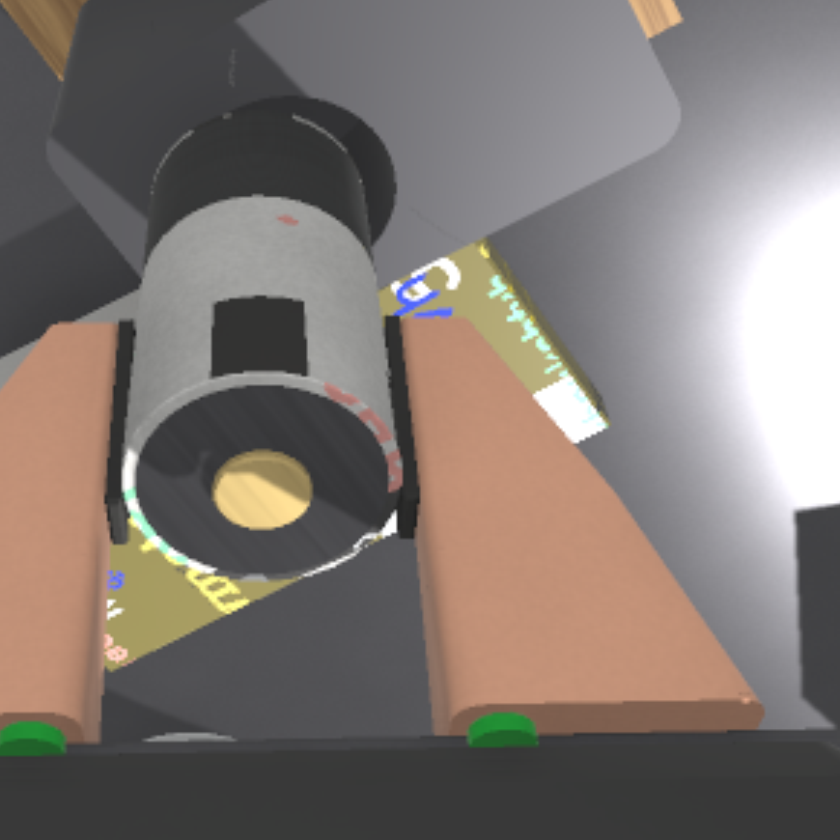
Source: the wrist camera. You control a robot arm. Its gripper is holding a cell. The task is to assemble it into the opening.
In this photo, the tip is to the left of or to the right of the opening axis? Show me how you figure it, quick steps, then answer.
Tip at (257, 204), opening at (288, 193)
Gap along the axis ≈ 3.5 mm
Pushed straight in, it lands at (257, 189)
Its miss has a component of 31.2 px to the left
Scale that way ≈ 8.07 px/mm
Offset = 31.2 / 8.07 = 3.9 mm
=> Left
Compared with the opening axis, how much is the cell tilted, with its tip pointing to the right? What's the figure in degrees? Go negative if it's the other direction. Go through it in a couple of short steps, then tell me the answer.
Tip at (257, 204)
50 mm back along its center line: (262, 485)
If it were straight, that would be at (262, 485)
The difference has a component of 0.0 px to the left
At about 10.88 px/mm, that's 0.0 / 10.88 = 0.0 mm
Its back end leans asin(0.0 / 50) = 0° that way
=> 0
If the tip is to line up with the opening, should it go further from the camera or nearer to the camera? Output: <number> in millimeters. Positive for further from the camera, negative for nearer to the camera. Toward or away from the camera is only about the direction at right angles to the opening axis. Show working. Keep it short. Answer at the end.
Tip at (257, 204), opening at (288, 193)
Gap along the axis ≈ 3.5 mm
Pushed straight in, it lands at (257, 189)
Its miss has a component of 4.5 px nearer to the camera
Scale that way ≈ 6.97 px/mm
Offset = 4.5 / 6.97 = 0.6 mm
=> 0.6
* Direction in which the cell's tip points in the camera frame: [-0.01, -0.57, 0.82]
